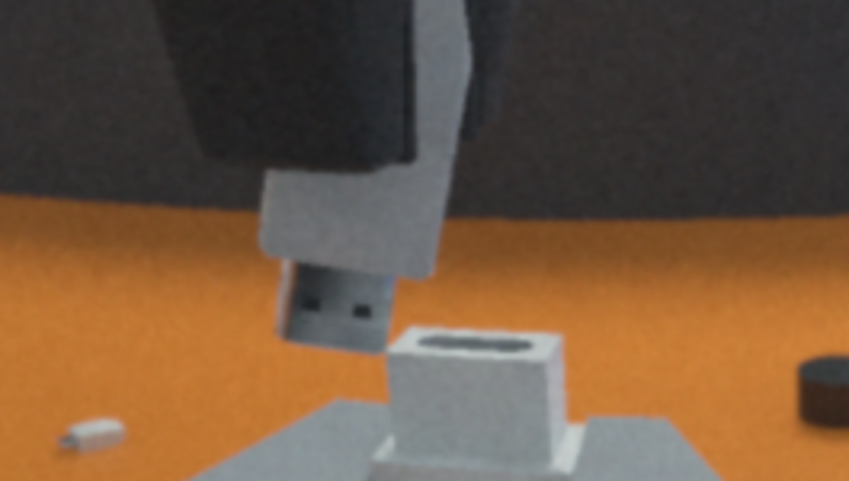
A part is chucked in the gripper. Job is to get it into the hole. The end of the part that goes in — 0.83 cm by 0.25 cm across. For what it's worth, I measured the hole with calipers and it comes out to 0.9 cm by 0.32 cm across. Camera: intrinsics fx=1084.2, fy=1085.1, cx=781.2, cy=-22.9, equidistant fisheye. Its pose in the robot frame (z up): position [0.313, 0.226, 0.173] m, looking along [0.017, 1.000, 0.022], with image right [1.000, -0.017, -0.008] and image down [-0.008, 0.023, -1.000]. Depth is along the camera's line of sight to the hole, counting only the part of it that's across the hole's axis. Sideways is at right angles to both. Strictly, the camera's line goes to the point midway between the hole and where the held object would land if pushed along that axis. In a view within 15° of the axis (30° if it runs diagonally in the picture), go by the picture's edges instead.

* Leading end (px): (330, 344)
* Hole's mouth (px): (474, 343)
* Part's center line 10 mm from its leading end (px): (349, 212)
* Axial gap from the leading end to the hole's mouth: 0.0010 m
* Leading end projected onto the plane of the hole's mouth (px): (331, 356)
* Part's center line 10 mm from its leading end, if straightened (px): (320, 207)
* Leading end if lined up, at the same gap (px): (474, 331)
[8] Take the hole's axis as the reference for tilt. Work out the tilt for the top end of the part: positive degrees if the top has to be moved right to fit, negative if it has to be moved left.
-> -12°
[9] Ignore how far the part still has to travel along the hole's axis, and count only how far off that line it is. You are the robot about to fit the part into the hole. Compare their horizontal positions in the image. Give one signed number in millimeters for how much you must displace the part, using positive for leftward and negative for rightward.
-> -10.7 mm
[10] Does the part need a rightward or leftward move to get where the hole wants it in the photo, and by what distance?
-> Rightward, 10.7 mm
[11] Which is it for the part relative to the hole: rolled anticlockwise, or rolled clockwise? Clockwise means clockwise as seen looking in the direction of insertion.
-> Anticlockwise
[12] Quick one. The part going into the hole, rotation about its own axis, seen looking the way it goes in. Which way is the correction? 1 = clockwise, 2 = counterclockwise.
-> 1
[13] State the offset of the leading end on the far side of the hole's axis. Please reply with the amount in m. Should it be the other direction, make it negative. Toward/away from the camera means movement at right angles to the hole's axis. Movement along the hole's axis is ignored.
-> -0.0018
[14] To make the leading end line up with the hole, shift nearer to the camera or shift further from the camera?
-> Further
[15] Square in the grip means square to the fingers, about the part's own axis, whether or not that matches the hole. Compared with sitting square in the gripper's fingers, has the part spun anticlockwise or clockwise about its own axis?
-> Anticlockwise
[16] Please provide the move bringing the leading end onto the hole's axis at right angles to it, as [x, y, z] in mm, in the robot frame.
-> [9.4, 5.3, 0.0]
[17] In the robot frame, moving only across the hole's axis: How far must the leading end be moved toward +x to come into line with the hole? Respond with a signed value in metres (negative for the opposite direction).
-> 0.0094
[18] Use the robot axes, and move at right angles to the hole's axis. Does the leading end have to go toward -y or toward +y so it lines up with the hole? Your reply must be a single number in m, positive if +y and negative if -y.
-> 0.0053
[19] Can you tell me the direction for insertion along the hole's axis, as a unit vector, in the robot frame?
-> [0.00, 0.00, -1.00]
